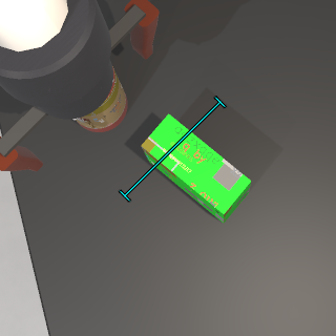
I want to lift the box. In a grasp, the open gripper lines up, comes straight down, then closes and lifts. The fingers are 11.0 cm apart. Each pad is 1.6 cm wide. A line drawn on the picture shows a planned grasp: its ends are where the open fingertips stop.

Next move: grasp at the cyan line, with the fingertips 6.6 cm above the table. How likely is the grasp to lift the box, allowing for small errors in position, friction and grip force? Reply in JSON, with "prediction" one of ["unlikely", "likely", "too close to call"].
{"prediction": "likely"}
